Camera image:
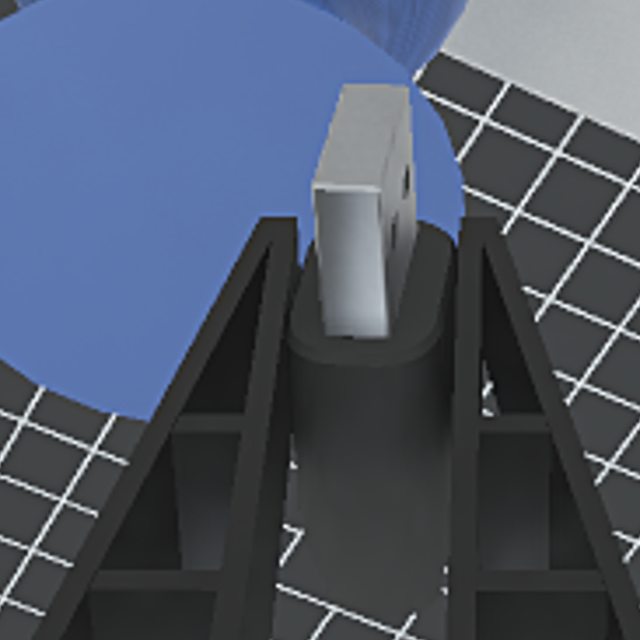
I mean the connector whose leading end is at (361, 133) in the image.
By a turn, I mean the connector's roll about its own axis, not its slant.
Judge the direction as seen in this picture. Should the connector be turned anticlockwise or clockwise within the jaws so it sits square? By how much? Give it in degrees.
Anticlockwise, 7°
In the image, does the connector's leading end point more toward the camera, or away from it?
Toward
